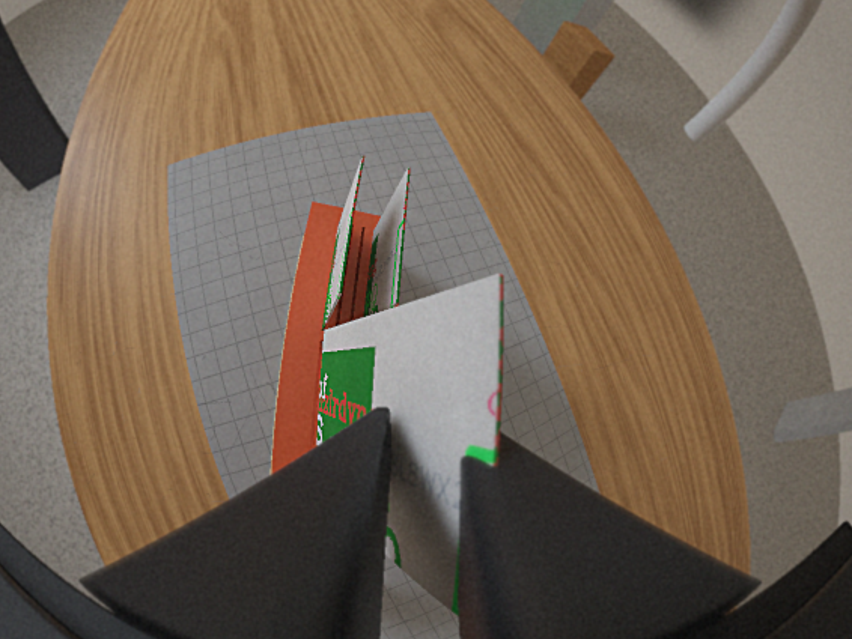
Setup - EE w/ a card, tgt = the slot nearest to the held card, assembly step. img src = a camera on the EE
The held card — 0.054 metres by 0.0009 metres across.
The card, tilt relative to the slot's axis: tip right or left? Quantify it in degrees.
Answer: Left, 11°
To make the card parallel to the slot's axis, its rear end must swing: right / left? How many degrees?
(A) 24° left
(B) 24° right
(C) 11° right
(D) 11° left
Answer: D
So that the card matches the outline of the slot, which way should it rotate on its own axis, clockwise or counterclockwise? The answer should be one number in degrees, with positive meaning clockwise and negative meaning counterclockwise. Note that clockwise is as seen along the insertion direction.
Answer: 3
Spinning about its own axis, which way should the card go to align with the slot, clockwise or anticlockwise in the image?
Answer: It should go clockwise.
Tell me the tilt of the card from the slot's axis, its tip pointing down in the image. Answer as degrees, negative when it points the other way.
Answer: -6
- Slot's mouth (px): (315, 403)
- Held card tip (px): (319, 407)
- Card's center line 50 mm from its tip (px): (379, 432)
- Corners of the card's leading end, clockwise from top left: (323, 334), (326, 334), (318, 477), (315, 477)
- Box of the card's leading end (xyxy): [315, 334, 326, 477]
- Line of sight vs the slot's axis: 4°
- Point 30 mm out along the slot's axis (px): (321, 403)
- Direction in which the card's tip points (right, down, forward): [-0.52, 0.16, 0.84]
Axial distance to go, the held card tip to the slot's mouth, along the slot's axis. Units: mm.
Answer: Hard to tell from nearly end-on: roughly 20 to 36 mm. A look from the side would help.
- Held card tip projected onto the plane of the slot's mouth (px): (314, 407)
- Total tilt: 12°
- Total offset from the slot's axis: 1.4 mm
